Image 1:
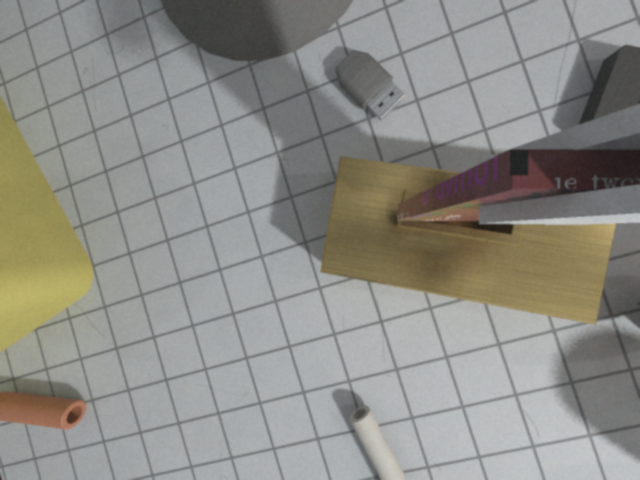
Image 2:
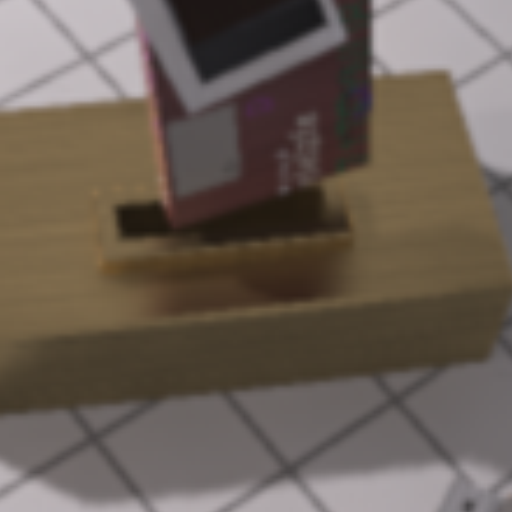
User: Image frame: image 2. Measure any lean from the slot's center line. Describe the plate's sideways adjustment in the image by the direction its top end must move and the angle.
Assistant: Right, 6.7°
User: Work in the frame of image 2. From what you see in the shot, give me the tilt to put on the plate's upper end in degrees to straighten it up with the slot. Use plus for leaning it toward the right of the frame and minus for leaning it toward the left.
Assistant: 6.7°
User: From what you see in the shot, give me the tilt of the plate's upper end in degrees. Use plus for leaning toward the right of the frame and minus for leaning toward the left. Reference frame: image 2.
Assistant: -6.7°
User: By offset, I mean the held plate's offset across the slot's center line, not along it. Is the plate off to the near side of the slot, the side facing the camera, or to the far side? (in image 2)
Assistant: far
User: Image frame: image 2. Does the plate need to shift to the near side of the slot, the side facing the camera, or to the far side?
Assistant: near
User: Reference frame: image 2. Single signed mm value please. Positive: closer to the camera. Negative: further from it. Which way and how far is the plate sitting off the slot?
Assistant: -2.0
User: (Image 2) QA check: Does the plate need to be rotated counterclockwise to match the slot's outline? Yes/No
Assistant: No
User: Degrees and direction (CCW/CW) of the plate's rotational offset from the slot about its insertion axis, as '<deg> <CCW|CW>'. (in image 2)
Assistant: 9.7 CCW
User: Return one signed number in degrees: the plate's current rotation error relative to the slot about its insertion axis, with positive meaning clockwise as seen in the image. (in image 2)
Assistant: -9.7
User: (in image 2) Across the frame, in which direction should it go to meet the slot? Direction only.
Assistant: left
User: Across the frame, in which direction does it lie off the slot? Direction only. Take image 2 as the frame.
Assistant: right
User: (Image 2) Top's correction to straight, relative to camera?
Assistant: 4.0° away from the camera.
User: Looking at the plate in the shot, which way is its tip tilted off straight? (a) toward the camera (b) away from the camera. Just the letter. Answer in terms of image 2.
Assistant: b
